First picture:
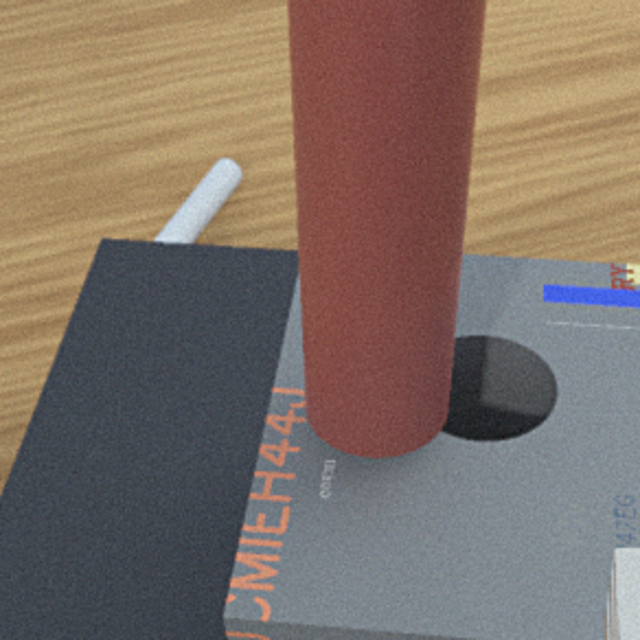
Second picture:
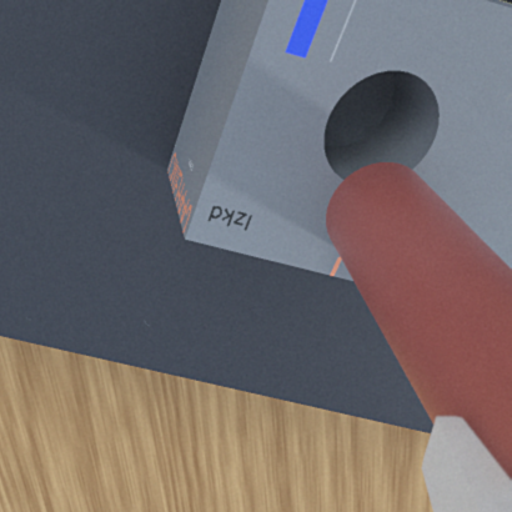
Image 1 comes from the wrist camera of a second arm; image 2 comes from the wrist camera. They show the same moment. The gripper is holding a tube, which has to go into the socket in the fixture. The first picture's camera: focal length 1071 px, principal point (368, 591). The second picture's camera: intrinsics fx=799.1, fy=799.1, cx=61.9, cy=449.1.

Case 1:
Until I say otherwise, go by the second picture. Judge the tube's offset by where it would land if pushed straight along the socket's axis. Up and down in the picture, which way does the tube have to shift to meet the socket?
Up
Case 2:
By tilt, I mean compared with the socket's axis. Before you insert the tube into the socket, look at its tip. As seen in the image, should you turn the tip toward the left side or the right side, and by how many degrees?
The left side, 3 degrees
